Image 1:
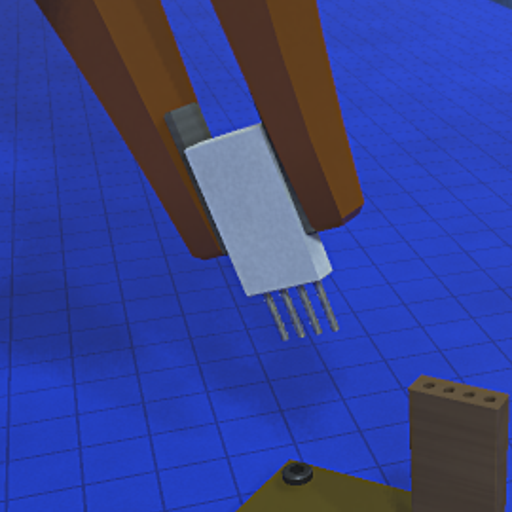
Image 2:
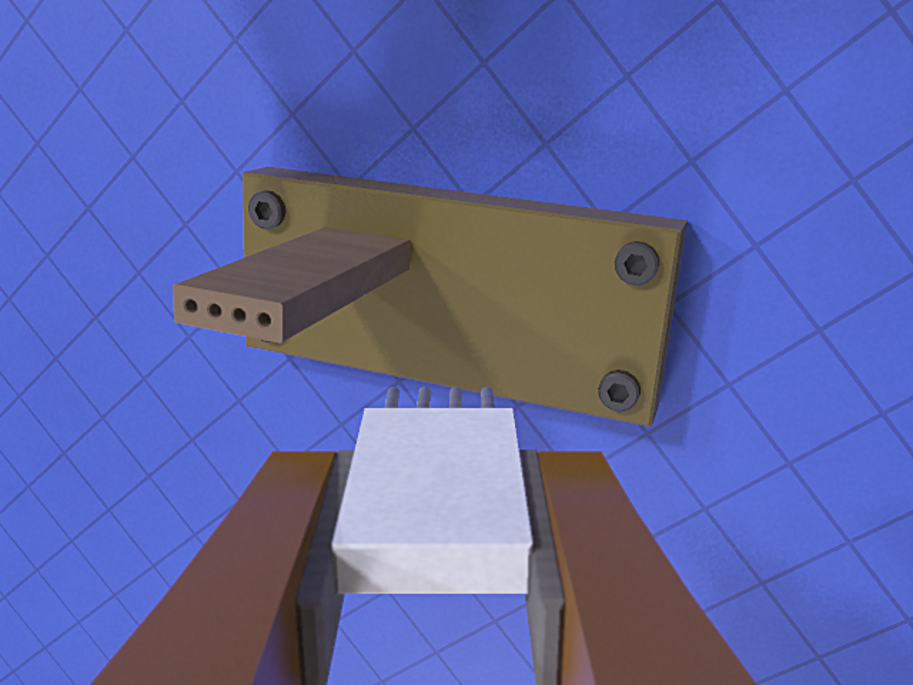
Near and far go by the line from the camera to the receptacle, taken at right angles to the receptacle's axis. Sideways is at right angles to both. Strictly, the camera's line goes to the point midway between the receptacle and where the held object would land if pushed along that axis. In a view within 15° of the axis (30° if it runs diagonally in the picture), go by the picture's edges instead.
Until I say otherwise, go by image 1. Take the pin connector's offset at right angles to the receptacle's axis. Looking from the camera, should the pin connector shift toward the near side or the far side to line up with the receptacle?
Near side
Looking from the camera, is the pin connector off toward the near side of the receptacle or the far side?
Far side
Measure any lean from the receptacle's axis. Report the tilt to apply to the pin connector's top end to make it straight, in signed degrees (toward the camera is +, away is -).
+10.1°
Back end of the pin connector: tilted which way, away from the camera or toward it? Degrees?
Away from the camera, 10.1°
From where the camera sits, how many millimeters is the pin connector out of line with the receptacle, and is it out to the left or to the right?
23.8 mm, to the left
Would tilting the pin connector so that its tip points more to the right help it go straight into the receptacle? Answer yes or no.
no
